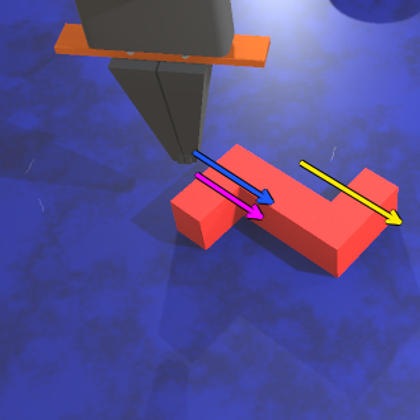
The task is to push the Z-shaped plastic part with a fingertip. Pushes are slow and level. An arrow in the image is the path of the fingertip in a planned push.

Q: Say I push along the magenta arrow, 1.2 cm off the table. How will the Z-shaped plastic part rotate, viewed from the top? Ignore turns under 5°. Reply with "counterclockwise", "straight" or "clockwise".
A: counterclockwise
